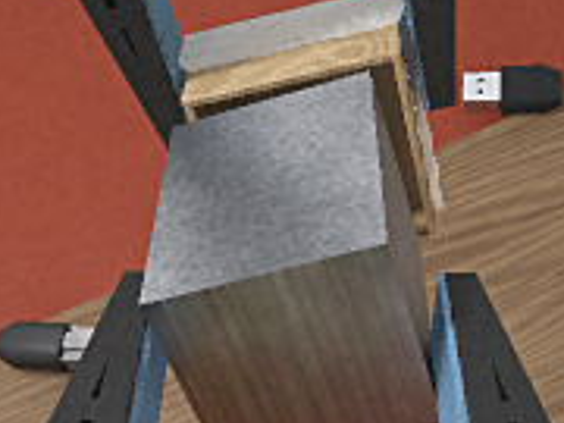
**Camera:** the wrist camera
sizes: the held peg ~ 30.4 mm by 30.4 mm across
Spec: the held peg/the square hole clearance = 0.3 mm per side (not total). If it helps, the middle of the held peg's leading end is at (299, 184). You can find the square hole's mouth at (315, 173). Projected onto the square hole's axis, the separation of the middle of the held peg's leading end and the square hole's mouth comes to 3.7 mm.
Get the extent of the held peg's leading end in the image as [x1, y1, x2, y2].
[172, 70, 418, 281]
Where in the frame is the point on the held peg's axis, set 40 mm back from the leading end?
(298, 352)
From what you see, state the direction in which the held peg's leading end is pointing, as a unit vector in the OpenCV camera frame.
[0.02, -0.64, 0.77]
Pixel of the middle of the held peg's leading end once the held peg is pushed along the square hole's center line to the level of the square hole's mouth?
(300, 172)
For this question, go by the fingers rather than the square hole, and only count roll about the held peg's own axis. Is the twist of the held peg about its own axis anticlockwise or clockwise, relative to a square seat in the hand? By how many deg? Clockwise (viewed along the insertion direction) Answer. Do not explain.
anticlockwise, 17°
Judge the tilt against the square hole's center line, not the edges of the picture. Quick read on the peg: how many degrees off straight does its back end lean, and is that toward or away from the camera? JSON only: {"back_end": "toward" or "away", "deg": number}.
{"back_end": "away", "deg": 2}
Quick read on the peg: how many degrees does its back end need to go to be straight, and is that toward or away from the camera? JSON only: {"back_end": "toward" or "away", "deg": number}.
{"back_end": "toward", "deg": 2}
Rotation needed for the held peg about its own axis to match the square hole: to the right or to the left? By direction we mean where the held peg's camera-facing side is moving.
right
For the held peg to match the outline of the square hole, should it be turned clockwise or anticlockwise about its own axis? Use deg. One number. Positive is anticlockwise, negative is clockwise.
-3
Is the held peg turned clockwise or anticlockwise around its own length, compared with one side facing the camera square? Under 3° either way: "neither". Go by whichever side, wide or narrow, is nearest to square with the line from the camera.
anticlockwise
